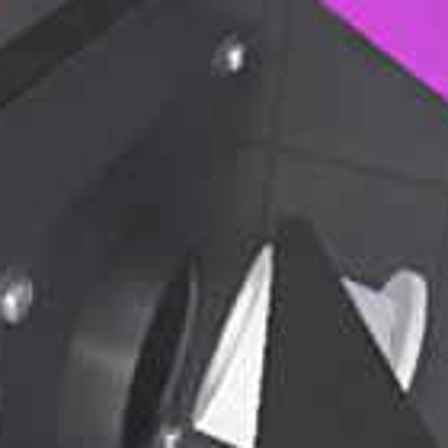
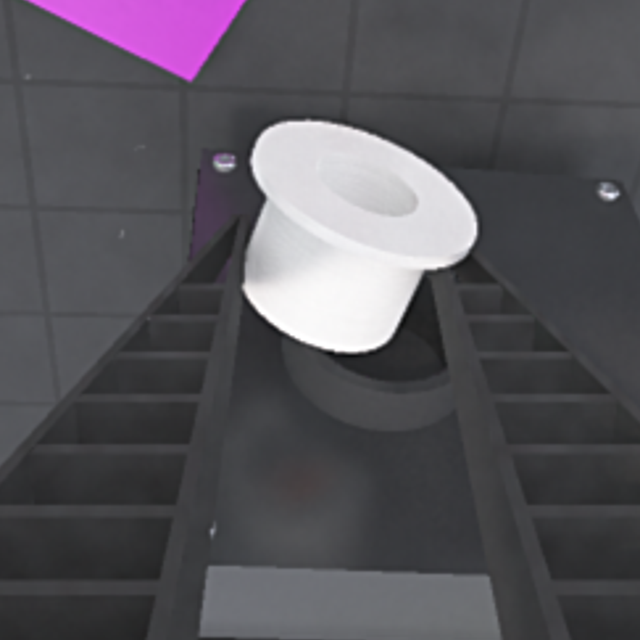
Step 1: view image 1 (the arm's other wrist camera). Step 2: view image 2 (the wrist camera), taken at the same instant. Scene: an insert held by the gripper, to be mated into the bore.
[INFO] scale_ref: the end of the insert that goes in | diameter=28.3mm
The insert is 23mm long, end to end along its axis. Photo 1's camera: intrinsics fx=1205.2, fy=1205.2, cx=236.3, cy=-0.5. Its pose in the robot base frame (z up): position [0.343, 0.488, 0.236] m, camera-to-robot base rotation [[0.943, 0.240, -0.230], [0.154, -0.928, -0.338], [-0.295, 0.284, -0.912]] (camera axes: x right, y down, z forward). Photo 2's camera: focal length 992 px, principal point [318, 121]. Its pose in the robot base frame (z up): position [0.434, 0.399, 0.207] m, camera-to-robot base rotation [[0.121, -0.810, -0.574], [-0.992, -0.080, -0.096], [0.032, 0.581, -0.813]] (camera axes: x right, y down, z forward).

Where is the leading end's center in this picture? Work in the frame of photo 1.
[231, 333]
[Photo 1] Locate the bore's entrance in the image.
[163, 359]
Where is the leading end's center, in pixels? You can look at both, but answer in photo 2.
[318, 293]
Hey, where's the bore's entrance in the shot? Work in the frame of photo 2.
[386, 313]
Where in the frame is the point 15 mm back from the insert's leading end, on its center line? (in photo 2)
[350, 222]
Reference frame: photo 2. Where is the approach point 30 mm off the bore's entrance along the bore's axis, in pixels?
[414, 188]
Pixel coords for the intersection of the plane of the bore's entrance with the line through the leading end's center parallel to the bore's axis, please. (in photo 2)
[310, 340]
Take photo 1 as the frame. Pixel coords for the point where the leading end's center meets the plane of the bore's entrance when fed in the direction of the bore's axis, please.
[158, 310]
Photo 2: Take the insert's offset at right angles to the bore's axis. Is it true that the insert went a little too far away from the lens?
No
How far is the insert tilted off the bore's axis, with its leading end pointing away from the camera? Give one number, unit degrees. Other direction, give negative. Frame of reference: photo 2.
-12
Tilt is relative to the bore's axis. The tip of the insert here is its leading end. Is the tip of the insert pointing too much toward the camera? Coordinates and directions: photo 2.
Yes
